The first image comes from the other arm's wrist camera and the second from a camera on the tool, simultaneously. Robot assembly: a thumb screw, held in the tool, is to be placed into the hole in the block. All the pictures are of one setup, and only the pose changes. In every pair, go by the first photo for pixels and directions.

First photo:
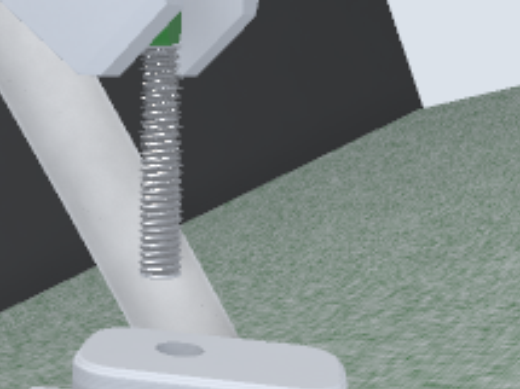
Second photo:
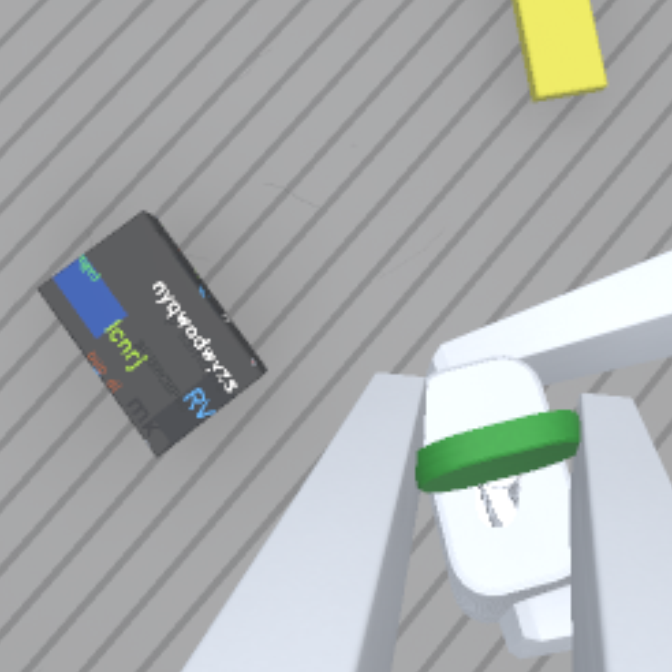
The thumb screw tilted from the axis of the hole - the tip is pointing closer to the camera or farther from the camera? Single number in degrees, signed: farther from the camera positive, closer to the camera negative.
-2
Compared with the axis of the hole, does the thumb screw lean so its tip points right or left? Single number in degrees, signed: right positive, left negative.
+3
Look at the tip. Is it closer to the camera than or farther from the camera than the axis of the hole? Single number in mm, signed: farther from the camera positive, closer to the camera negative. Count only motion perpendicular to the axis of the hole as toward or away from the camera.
+1.5
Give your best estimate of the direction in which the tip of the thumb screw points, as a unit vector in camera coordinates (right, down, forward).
[0.00, 1.00, 0.04]

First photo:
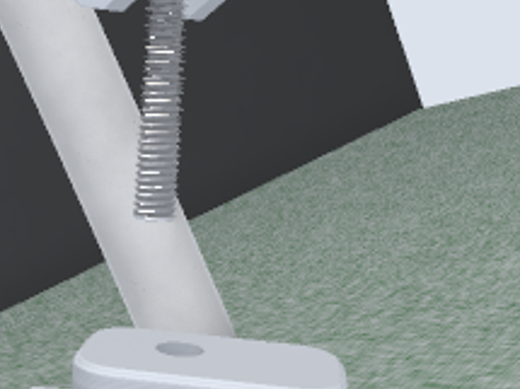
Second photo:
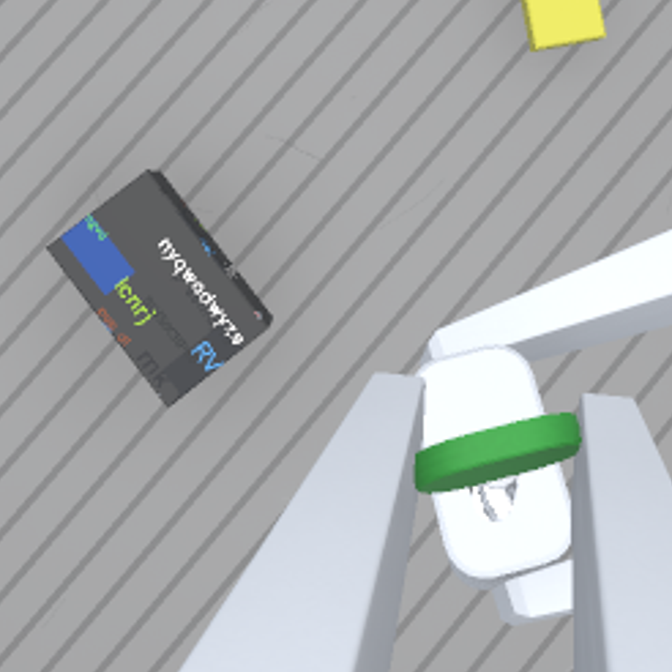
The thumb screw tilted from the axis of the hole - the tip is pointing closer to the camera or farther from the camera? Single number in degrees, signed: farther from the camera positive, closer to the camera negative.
0
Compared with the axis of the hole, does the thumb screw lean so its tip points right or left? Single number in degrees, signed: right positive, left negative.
0
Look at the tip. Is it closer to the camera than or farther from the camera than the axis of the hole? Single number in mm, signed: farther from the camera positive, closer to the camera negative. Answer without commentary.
+1.3
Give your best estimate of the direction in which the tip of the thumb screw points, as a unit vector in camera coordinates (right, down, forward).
[-0.06, 0.99, 0.08]

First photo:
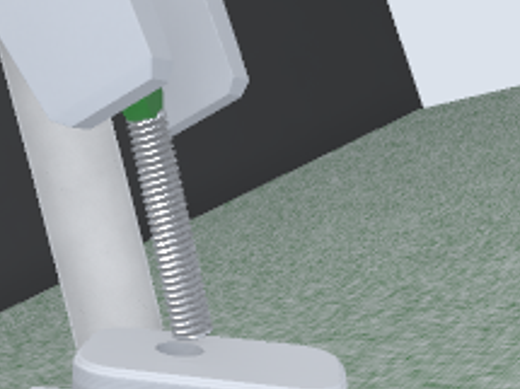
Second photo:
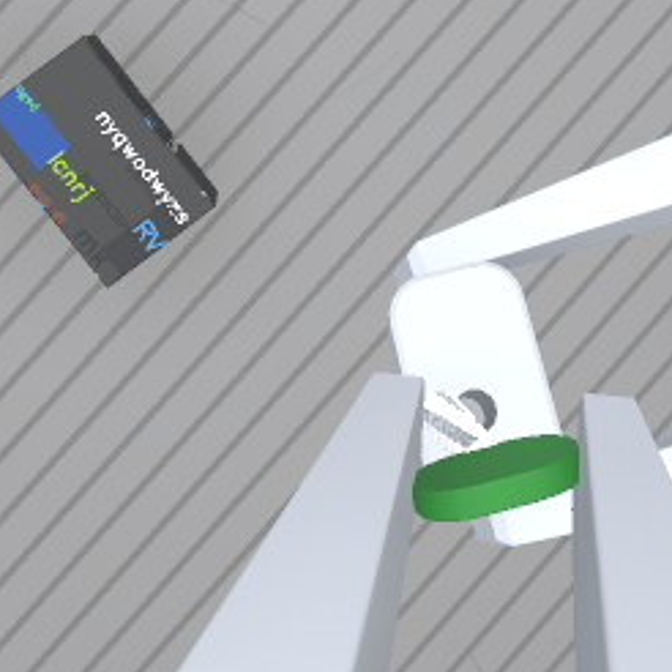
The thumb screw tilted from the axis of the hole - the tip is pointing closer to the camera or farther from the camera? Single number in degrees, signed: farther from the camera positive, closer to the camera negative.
+3
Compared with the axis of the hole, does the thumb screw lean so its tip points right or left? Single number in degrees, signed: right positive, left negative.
+15
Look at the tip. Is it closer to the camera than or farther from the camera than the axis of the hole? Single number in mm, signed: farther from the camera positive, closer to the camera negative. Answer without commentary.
+5.1
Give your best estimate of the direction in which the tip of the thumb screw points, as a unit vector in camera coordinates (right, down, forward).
[0.21, 0.97, 0.09]

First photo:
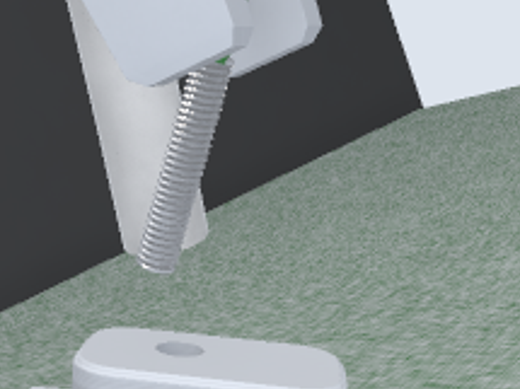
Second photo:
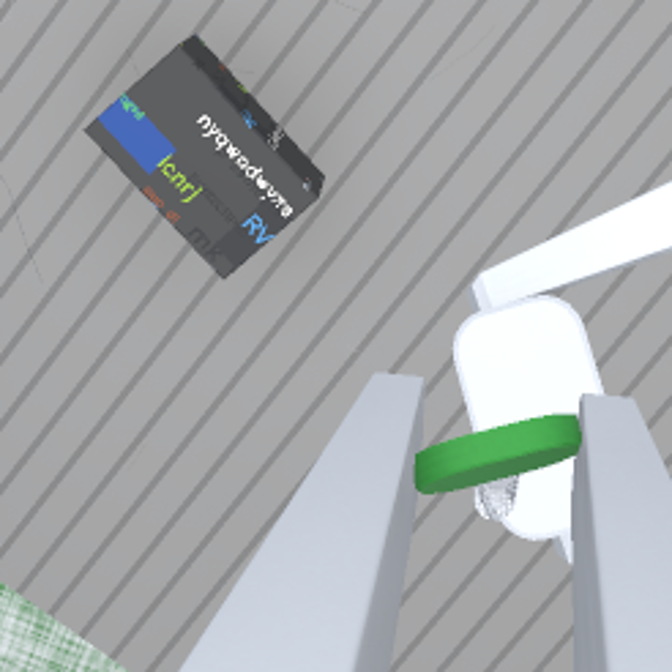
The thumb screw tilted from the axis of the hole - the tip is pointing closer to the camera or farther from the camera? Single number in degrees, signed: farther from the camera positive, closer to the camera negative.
+9
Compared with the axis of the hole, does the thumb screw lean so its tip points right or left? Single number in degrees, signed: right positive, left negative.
-12
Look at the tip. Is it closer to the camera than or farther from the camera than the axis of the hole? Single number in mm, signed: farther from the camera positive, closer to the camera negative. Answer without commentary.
+8.5
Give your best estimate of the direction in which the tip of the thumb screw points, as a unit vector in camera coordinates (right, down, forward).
[-0.24, 0.94, 0.24]
